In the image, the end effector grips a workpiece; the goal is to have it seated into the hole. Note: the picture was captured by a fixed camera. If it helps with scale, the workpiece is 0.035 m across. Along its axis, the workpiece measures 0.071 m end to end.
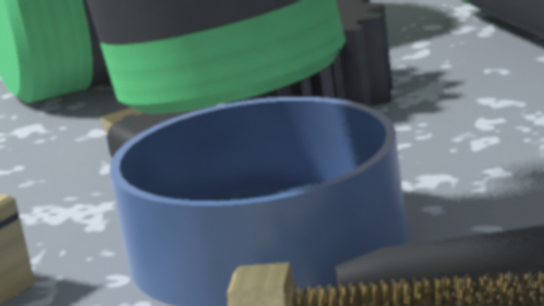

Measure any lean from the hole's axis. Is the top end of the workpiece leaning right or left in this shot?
Left.
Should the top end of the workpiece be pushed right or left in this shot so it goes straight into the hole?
Right.
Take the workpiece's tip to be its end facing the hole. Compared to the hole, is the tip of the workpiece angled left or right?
Right.
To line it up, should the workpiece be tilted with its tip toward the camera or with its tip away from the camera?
Tilt it 8° with its tip away from the camera.
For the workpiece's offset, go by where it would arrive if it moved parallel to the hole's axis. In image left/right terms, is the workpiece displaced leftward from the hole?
Yes
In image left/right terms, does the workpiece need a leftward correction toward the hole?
No
